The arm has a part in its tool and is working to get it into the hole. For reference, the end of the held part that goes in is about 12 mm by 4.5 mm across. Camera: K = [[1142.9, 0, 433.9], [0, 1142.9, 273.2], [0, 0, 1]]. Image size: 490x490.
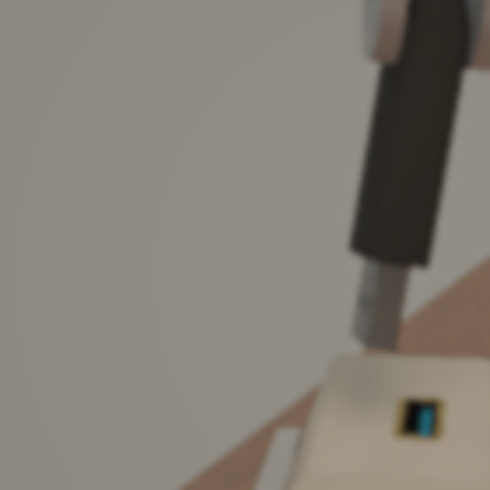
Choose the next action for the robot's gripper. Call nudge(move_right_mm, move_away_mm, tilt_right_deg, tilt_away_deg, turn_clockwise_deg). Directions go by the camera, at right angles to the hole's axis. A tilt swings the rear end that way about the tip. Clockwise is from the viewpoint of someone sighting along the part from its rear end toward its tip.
nudge(6.9, -2.2, -9, -14, 15)
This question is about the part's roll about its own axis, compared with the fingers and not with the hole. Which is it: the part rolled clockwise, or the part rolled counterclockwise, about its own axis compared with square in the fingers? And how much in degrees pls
1° counterclockwise
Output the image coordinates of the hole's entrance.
(420, 417)
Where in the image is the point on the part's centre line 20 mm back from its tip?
(397, 203)
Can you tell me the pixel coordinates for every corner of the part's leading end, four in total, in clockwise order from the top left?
(349, 335), (379, 339), (396, 353), (364, 349)
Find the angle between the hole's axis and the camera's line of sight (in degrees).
65
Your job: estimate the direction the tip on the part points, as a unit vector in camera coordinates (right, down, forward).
[-0.18, 0.98, 0.06]
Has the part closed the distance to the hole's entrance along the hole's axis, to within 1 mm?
No
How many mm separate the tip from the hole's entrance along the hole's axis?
10.2 mm
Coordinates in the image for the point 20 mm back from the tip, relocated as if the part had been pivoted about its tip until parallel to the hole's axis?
(374, 205)
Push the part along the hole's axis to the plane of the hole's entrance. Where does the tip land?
(371, 410)
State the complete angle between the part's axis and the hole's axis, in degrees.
16
